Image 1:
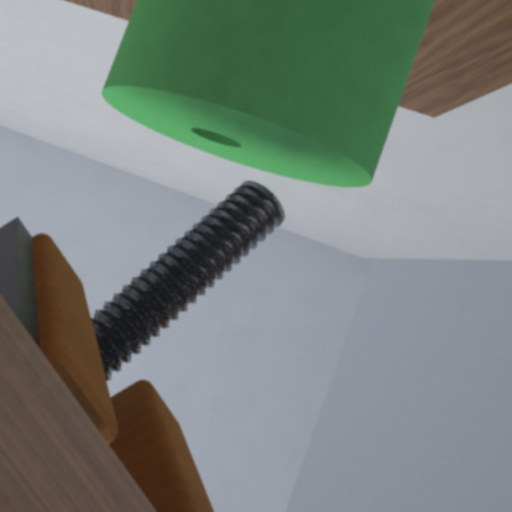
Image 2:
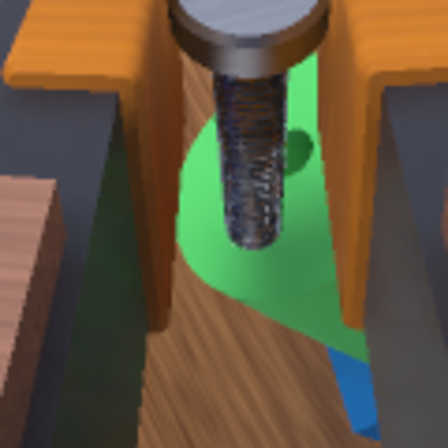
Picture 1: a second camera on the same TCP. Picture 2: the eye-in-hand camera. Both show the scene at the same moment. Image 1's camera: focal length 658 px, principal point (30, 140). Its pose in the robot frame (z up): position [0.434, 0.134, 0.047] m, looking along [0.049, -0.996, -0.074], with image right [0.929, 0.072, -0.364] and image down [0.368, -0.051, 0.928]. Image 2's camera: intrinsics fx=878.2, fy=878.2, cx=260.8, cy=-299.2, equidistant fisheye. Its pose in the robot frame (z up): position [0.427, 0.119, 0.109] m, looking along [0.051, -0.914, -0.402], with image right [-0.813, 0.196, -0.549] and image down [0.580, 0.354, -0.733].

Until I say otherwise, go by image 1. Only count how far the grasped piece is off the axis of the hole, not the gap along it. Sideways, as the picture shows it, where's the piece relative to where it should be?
Too far right
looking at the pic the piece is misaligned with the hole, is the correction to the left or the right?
to the left
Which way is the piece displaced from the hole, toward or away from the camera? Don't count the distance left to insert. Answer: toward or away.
toward
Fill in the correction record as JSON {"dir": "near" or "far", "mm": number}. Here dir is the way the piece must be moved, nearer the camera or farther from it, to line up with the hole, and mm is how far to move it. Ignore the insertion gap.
{"dir": "far", "mm": 10.5}
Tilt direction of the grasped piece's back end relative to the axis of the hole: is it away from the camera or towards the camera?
towards
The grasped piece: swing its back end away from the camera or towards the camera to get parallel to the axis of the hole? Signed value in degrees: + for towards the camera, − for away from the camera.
-23
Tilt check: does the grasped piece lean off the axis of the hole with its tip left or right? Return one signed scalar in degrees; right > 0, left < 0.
25
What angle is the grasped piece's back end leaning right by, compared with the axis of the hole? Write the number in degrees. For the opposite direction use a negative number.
-25
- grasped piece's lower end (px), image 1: (263, 201)
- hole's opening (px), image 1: (215, 137)
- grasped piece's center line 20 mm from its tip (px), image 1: (127, 322)
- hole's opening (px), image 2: (288, 153)
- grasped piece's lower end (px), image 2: (253, 227)
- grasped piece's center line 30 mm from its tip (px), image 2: (250, 75)
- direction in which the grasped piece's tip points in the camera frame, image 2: [0.00, 0.85, 0.53]
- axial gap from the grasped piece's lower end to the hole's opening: 6.7 mm
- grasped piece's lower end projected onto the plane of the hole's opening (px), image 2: (288, 249)
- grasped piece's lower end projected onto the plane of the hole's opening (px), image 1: (284, 142)
